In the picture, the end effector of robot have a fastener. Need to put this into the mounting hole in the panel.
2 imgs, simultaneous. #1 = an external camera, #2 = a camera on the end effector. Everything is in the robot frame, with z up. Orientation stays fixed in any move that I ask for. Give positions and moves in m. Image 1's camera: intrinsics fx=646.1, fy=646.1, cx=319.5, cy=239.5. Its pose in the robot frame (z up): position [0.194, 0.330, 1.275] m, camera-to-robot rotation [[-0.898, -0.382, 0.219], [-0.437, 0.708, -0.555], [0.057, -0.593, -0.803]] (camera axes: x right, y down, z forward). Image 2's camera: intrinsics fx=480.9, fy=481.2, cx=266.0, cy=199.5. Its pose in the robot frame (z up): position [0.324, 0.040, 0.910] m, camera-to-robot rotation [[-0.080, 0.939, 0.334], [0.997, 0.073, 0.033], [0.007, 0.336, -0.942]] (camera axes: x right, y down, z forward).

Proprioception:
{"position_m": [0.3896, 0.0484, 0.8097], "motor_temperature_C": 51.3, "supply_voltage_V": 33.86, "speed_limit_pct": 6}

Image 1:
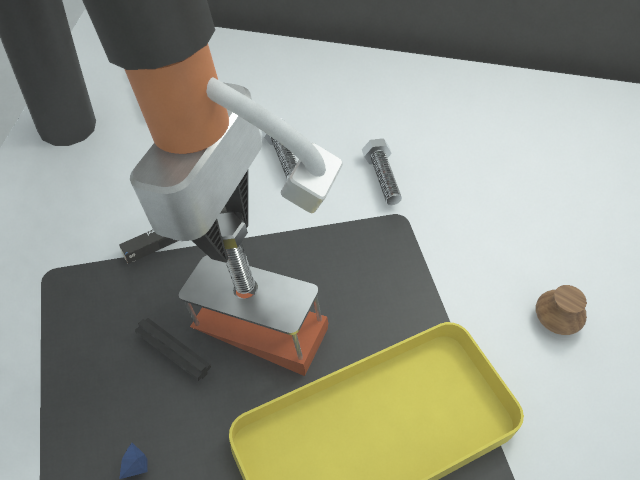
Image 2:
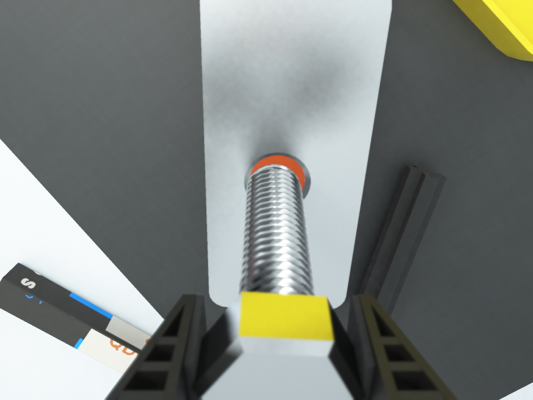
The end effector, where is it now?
[0.3896, 0.0484, 0.8097]

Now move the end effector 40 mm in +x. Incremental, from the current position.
[0.0400, 0.0000, 0.0000]

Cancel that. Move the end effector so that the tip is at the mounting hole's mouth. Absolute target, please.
[0.3884, 0.0497, 0.8077]
